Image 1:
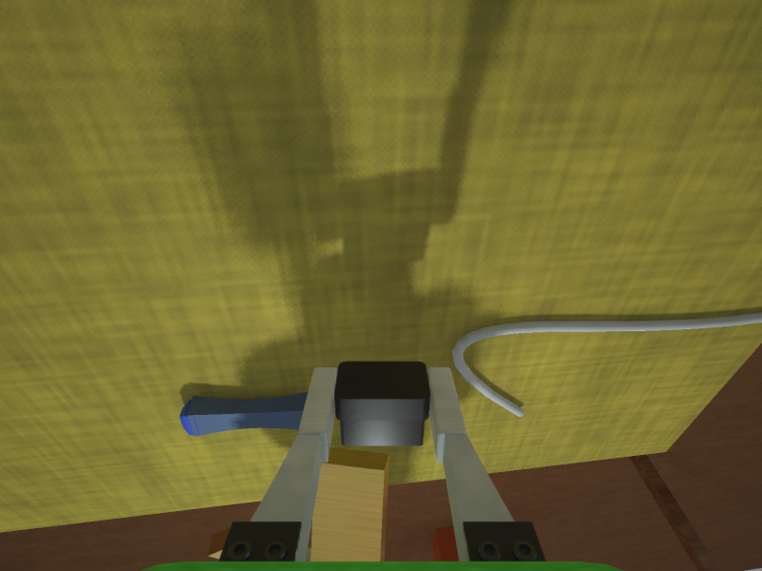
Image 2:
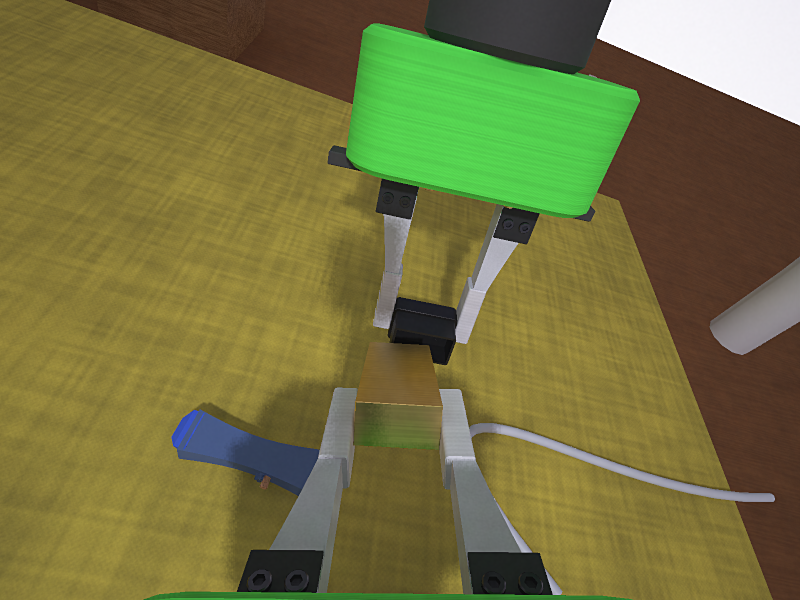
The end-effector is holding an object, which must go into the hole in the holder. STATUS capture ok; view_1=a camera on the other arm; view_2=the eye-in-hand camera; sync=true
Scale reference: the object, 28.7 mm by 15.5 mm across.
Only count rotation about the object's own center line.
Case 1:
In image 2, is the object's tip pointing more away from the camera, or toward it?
Away

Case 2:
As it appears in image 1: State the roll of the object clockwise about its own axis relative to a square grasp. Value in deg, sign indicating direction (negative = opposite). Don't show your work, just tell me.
-3
